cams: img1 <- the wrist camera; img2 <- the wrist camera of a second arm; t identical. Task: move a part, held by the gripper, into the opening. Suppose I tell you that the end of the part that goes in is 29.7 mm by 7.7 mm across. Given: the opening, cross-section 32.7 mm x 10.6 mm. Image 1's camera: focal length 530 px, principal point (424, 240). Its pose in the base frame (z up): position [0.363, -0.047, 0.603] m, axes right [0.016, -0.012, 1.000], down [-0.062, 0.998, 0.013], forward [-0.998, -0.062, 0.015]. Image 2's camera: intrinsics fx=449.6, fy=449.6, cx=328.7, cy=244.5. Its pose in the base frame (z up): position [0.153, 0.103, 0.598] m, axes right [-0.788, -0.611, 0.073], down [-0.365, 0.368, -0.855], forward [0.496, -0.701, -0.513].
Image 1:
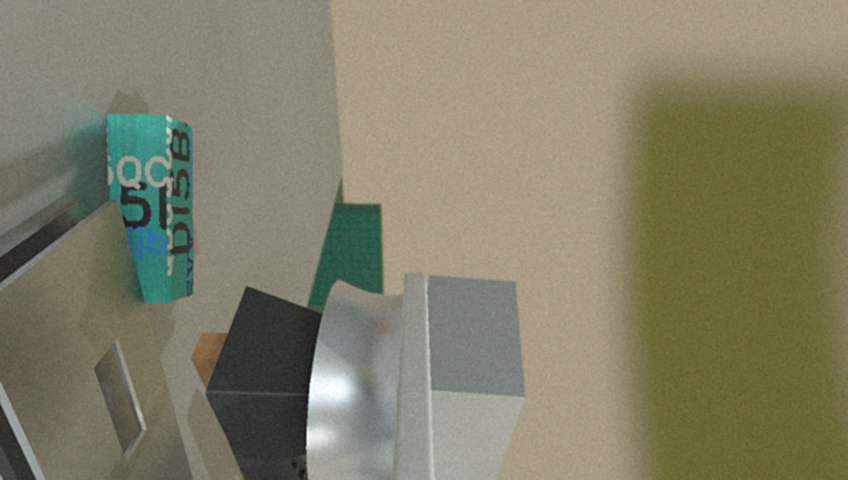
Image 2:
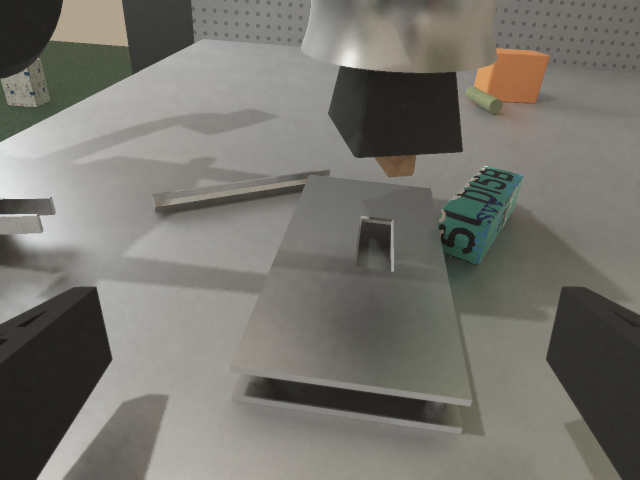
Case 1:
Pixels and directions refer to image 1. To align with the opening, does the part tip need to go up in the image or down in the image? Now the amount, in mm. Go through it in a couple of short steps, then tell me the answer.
Tip at (210, 376), opening at (122, 401)
Gap along the axis ≈ 25.2 mm
Pushed straight in, it lands at (113, 375)
Its miss has a component of 26.9 px up in the image
Scale that way ≈ 3.92 px/mm
Offset = 26.9 / 3.92 = 6.9 mm
Answer: down, 6.9 mm
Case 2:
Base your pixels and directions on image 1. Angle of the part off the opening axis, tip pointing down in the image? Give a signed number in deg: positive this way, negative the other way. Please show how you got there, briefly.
Tip at (210, 376)
50 mm back along its center line: (398, 390)
If it were straight, that would be at (399, 377)
The difference has a component of 12.6 px down in the image
At about 3.91 px/mm, that's 12.6 / 3.91 = 3.2 mm
Its tail end leans asin(3.2 / 50) = 4° that way, so its tip points up in the image
Answer: -4
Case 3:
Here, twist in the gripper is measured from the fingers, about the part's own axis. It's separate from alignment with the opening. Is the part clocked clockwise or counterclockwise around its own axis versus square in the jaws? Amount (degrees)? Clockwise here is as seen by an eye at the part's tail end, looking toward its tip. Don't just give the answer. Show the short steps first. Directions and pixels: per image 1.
Across its tip, its midline runs from (205, 388) to (214, 364)
Square in the fingers, that would run from (204, 385) to (215, 366)
So it's rolled about 17° counterclockwise
Answer: counterclockwise, 17°
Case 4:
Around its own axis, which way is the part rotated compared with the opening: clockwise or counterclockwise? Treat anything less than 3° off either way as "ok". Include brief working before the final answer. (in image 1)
Across its tip, its midline runs from (205, 388) to (214, 364)
Matched to the opening, that would run from (204, 385) to (215, 366)
So it's rolled about 17° counterclockwise
Answer: counterclockwise
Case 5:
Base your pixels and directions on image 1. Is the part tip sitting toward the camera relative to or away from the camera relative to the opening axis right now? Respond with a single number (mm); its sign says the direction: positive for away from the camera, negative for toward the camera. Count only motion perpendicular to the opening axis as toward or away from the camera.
-6.5
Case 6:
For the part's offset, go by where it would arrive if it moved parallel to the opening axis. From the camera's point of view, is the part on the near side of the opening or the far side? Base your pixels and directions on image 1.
The near side.
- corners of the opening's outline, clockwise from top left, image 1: (117, 341), (145, 429), (127, 459), (95, 368)
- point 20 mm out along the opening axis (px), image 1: (196, 402)
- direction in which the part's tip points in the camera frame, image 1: [-1.00, -0.07, 0.01]
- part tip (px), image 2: (386, 158)
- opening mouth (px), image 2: (375, 240)
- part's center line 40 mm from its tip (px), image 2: (399, 19)
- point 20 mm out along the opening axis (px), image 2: (383, 185)
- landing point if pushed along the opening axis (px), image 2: (376, 227)
